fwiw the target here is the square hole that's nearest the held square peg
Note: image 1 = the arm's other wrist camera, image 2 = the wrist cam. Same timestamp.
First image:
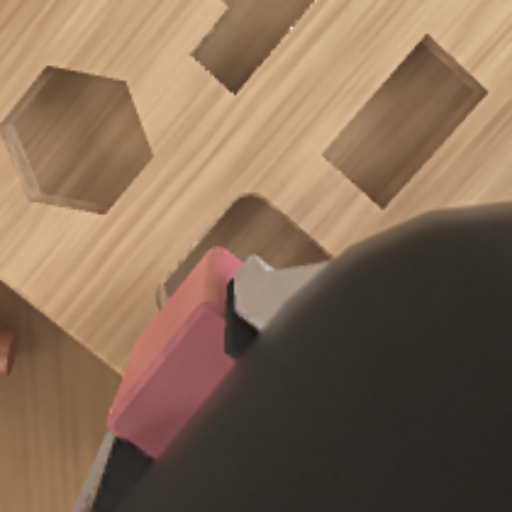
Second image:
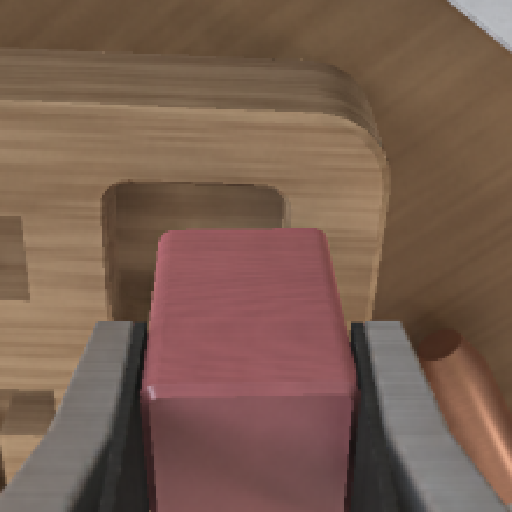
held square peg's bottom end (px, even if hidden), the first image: (227, 334)
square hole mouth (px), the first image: (255, 292)
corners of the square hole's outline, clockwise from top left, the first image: (247, 186), (360, 284), (262, 391), (150, 299)
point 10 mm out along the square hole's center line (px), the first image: (256, 306)
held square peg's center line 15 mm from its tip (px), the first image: (225, 364)
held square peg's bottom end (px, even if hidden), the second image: (243, 297)
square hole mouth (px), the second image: (195, 266)
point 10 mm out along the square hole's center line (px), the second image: (192, 304)
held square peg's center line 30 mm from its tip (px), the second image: (249, 445)
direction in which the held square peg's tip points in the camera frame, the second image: [-0.03, -0.55, 0.84]
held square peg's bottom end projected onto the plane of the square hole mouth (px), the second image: (243, 268)
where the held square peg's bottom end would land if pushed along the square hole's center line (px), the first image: (228, 321)
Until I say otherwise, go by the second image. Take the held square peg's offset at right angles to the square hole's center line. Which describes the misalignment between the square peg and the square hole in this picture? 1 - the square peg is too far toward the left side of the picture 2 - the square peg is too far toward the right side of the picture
2
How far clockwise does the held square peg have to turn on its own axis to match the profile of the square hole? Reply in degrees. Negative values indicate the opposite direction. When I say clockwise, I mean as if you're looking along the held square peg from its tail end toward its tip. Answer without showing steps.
2
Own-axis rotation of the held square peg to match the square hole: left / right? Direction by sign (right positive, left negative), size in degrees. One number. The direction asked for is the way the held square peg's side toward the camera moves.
2
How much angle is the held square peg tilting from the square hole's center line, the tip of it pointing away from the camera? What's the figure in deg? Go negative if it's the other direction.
1
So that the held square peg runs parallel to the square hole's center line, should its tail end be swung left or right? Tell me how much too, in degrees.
left, 2°
